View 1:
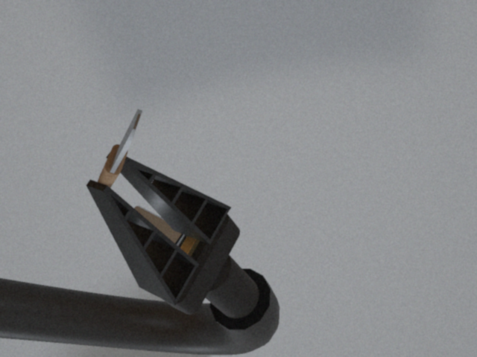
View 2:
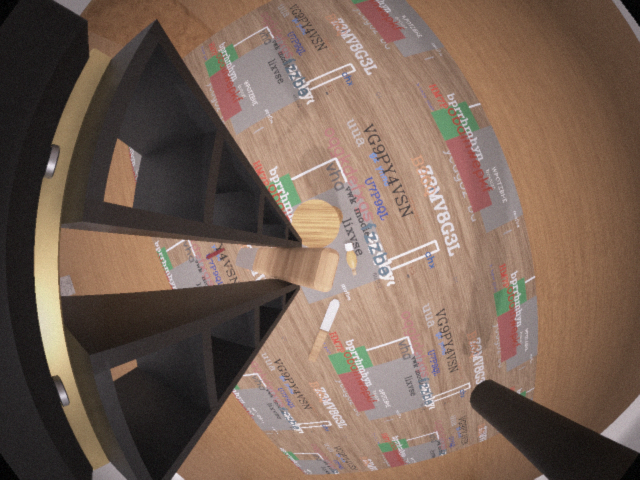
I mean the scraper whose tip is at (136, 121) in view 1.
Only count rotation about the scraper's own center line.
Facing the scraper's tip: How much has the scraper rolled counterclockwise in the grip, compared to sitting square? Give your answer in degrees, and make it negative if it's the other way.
15
